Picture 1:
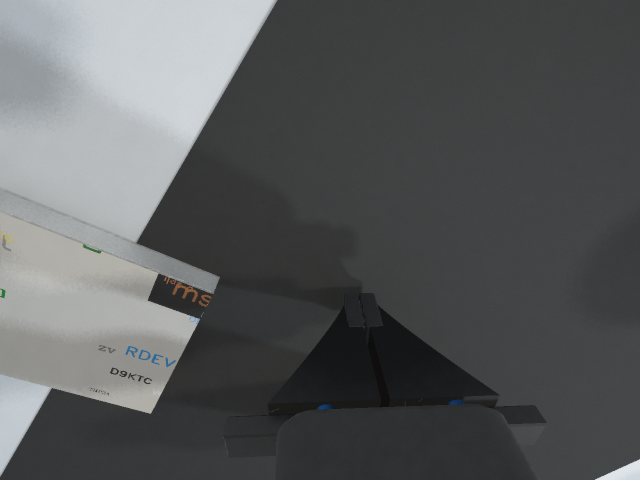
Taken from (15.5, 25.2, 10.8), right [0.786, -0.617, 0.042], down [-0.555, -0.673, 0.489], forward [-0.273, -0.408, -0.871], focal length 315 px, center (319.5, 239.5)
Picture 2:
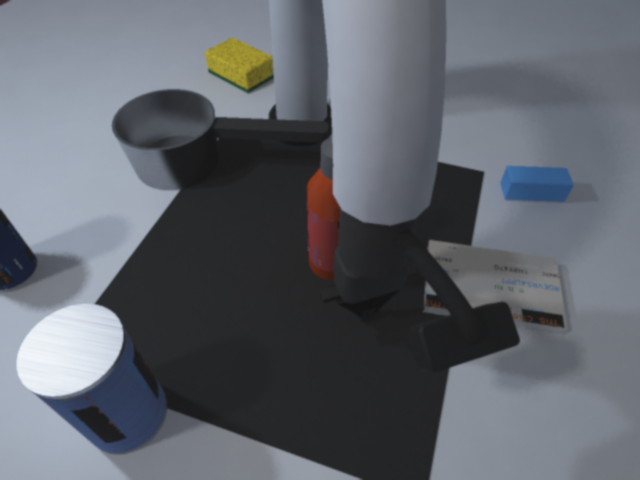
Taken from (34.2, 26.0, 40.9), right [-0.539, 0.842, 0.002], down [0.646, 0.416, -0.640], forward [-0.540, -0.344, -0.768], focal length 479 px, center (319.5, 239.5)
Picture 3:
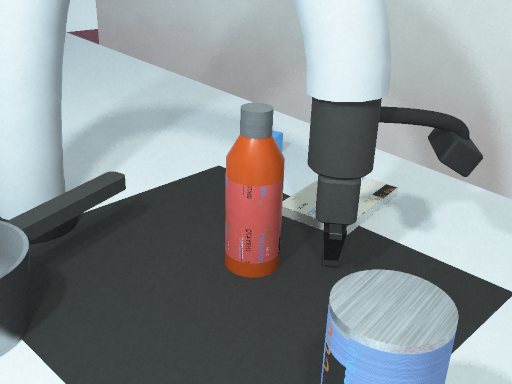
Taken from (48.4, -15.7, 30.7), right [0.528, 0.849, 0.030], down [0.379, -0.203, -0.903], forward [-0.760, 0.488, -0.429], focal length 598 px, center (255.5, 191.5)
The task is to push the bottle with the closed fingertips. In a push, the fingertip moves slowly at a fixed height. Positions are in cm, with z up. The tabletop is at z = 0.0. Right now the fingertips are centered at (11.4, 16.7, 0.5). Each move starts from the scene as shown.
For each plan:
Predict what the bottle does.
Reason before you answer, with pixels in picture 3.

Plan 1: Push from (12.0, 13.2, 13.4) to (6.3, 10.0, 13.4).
Center of mass: (253, 201)
Path: (314, 142) to (245, 127)
The push is 13.4 cm up, and the edge of the base is 2.6 cm past the center of mass.
Tipping takes table friction over about 0.2, and most tables have more.
Answer: It starts to tip over.

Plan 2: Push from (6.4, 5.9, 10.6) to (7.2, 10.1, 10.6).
Center of mass: (253, 201)
Path: (205, 166) to (251, 161)
The push is 10.6 cm up, and the edge of the base is 2.6 cm past the center of mass.
Tipping takes table friction over about 0.2, and most tables have more.
Answer: It starts to tip over.
